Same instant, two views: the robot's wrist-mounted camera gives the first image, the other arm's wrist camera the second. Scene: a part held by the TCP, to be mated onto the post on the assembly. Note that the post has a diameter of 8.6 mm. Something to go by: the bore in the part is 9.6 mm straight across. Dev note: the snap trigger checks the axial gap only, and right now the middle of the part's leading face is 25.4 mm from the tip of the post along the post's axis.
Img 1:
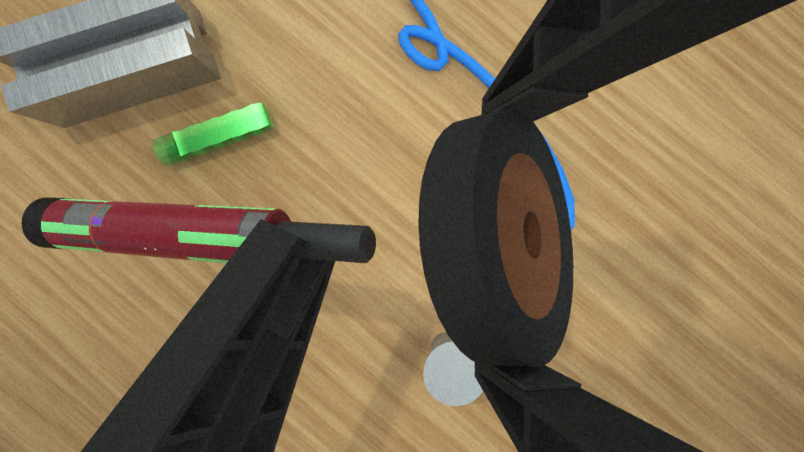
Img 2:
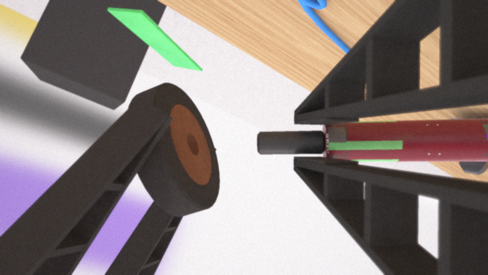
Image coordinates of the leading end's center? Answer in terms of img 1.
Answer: (483, 240)
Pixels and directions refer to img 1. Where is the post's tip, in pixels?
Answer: (370, 244)
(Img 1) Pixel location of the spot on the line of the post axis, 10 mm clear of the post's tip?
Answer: (412, 247)
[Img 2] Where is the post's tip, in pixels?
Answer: (257, 143)
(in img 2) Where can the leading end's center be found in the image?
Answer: (192, 143)
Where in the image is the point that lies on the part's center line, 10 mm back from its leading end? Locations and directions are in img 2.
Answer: (170, 151)
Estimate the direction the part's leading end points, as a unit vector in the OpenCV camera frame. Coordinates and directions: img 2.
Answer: [0.92, -0.32, -0.21]
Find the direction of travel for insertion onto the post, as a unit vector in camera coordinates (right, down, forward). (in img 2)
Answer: [0.99, -0.02, -0.13]
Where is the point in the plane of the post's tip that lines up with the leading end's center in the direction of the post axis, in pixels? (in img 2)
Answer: (258, 143)
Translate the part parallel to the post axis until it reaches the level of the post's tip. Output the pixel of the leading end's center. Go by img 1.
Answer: (372, 233)
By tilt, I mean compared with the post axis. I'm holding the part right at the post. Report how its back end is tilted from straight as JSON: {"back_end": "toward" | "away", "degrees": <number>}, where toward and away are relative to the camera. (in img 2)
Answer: {"back_end": "away", "degrees": 6}
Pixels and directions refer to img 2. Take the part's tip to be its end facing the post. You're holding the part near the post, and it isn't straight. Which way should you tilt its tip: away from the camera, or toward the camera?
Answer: away
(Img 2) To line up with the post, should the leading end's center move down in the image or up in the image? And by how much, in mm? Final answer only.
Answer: 0 mm
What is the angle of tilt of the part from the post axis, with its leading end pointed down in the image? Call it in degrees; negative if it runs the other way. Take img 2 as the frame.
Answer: -17
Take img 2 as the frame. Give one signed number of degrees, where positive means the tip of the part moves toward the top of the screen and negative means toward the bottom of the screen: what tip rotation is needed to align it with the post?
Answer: -17
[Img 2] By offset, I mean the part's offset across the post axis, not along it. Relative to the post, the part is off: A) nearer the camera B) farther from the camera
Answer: B
